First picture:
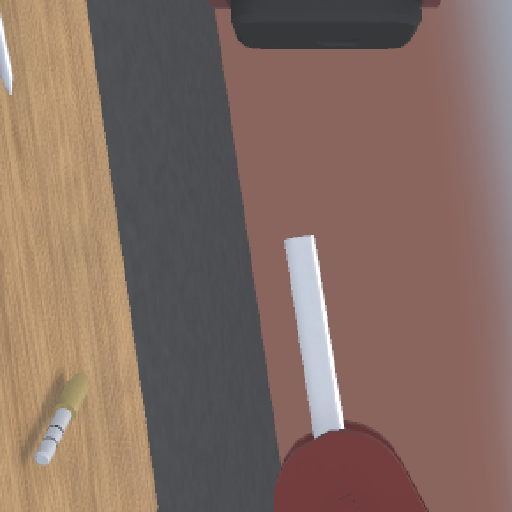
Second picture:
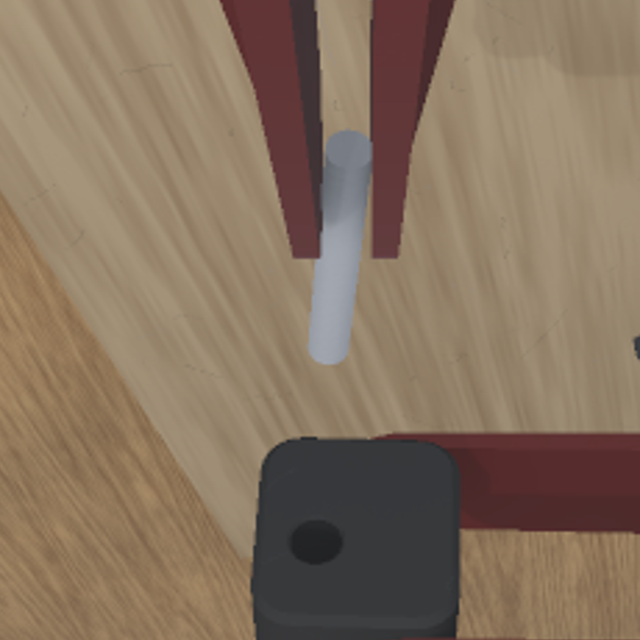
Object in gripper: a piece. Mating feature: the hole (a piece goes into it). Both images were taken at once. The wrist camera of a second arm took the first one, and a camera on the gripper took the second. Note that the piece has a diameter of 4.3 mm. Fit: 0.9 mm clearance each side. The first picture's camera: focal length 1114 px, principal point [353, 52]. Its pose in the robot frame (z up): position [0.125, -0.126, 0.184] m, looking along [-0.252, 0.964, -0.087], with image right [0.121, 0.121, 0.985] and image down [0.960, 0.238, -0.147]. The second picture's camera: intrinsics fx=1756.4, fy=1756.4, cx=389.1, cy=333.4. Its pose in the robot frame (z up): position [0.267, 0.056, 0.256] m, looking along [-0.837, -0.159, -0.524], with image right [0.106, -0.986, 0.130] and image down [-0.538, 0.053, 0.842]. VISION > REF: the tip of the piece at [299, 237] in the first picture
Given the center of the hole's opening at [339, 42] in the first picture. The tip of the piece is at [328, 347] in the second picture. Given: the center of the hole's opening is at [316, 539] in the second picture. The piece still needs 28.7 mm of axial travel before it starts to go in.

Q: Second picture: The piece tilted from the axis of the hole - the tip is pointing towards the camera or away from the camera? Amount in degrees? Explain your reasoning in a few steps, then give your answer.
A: If it were straight, the piece would be seen about 39° from end-on
It's seen about 30° from end-on
Its tail end leans 39 - 30 = 9° towards the camera, so its tip points away from the camera
Final answer: away, 9 degrees
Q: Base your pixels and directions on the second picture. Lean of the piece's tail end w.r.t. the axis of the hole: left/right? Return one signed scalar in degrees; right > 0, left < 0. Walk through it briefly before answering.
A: Tip at [328, 347]
30 mm back along its center line: [345, 186]
If it were straight, that would be at [323, 146]
The difference has a component of 20.5 px right
At about 10.79 px/mm, that's 20.5 / 10.79 = 1.9 mm
Its tail end leans asin(1.9 / 30) = 4° that way, so its tip points left
Final answer: 4
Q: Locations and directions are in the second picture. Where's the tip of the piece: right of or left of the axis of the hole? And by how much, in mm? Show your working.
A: Tip at [328, 347], hole at [316, 539]
Gap along the axis ≈ 28.7 mm
Pushed straight in, it lands at [331, 497]
Its miss has a component of 17.0 px right
Scale that way ≈ 8.46 px/mm
Offset = 17.0 / 8.46 = 2.0 mm
Final answer: right, 2.0 mm
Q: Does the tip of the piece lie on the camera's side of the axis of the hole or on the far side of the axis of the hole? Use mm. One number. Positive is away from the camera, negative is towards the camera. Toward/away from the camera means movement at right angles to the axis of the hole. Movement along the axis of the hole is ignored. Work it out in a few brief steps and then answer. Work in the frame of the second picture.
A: The second picture: tip at [328, 347], hole at [316, 539]
The first picture: tip at [299, 237], hole at [339, 42]
Let g be the gap along the axis, d the offset away from the second picture's camera, and s the offset to the right in the second picture
s ≈ 2.0 mm
In the second picture it looks 20.3 mm out along the axis: 0.54 g + 0.84 d - 0.01 s = 20.3
In the first picture it looks 28.0 mm out along the axis: 0.98 g + 0.01 d - 0.17 s = 28.0
Solving: g = 28.9 mm, d = 5.6 mm
Final answer: 5.6
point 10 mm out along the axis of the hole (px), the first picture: [339, 109]
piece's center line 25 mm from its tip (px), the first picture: [327, 418]
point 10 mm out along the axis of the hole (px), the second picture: [314, 491]
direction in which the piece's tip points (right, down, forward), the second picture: [-0.08, 0.50, 0.86]
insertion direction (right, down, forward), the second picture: [-0.01, 0.63, 0.78]
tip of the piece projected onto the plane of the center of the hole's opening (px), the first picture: [299, 40]
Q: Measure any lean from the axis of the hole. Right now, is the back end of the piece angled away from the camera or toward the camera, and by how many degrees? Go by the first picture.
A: Toward the camera, 4 degrees
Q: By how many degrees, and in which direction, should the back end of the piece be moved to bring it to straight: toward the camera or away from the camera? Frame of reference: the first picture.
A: 4°, away from the camera
